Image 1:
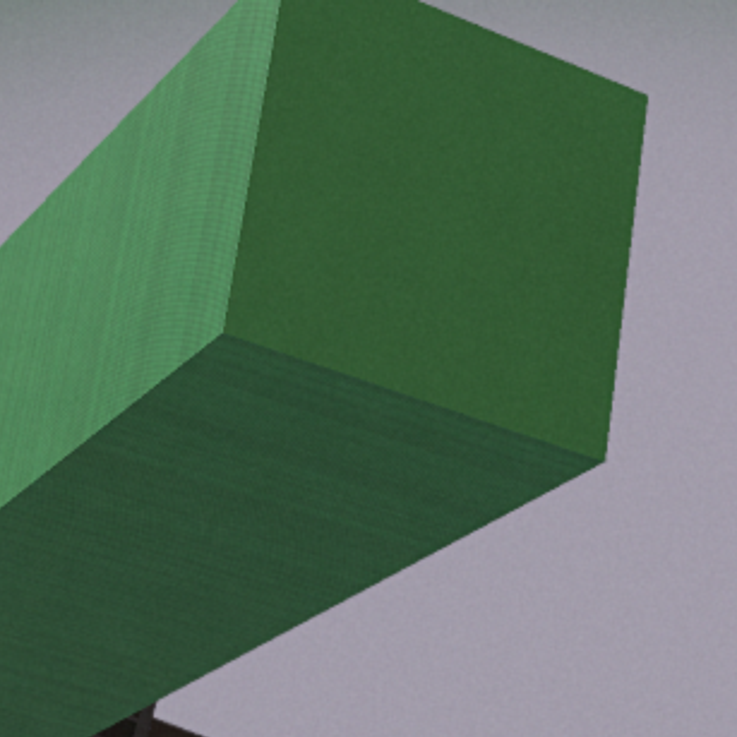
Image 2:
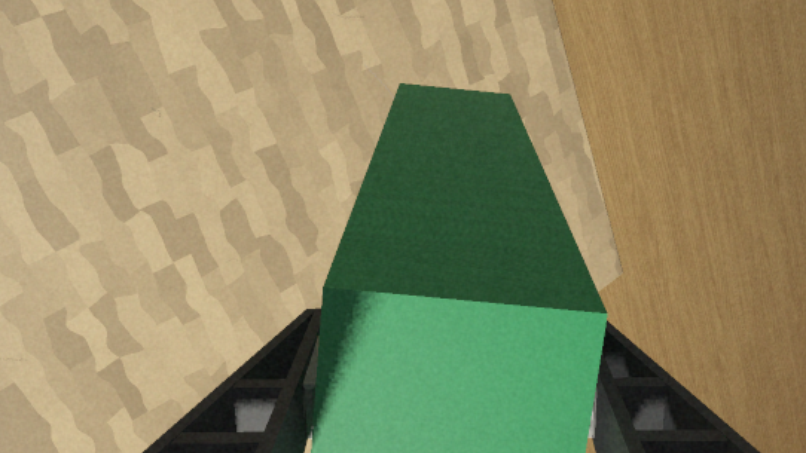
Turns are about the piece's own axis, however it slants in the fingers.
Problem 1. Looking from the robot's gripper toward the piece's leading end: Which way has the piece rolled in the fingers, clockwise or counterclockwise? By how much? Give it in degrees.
Clockwise, 6°

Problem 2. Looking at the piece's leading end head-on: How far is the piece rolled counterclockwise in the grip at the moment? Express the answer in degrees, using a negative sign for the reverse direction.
6

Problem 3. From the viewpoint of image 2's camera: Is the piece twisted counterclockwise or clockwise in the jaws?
Clockwise

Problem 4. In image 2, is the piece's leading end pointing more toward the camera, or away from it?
Away
